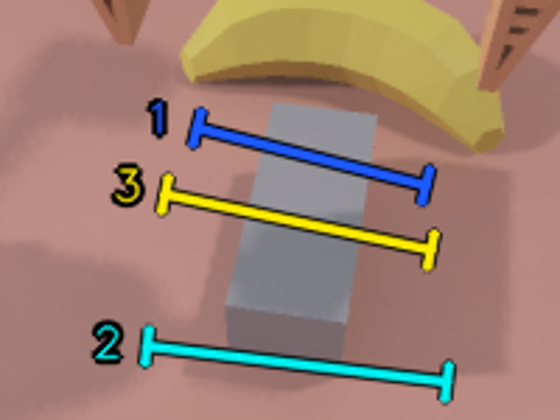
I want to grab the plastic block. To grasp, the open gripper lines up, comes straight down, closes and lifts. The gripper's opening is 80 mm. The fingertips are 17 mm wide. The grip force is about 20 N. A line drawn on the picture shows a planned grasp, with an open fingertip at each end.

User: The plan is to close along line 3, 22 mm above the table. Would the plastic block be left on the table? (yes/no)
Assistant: no
